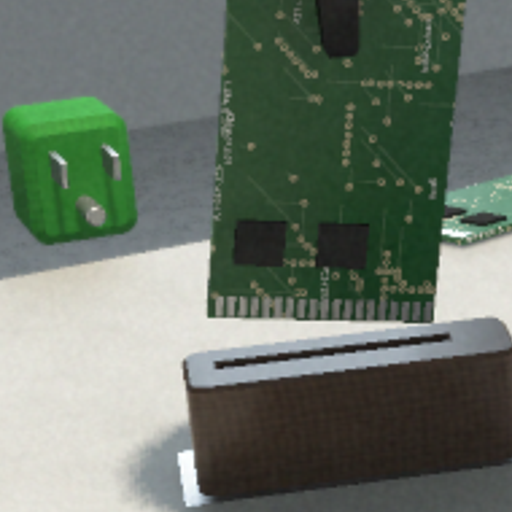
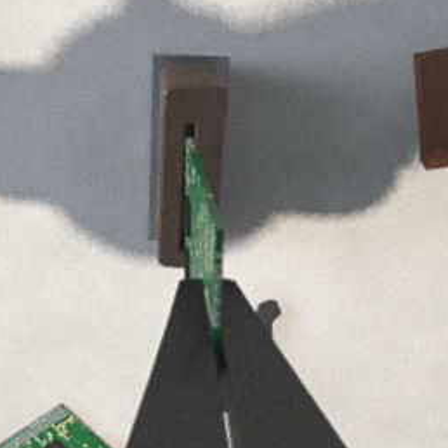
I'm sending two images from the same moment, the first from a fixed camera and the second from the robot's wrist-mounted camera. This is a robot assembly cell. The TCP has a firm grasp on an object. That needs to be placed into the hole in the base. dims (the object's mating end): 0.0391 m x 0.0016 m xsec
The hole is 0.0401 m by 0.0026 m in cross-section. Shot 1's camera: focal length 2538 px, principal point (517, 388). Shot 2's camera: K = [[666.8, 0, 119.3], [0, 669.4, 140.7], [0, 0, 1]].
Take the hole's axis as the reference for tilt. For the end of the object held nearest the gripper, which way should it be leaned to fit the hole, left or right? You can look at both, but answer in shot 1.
left

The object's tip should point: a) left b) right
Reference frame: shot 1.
b

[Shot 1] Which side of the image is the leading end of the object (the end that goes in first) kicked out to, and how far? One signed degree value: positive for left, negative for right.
9.5°

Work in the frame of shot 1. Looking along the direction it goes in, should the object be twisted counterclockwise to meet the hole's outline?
No.

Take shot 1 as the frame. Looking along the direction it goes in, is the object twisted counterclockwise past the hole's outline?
Yes.

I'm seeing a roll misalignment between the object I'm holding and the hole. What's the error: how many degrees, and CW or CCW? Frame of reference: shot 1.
1.5° CCW

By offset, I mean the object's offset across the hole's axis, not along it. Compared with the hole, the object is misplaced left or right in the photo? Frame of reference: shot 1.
Left

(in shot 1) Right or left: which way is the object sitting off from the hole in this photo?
left

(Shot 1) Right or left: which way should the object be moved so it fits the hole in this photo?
right
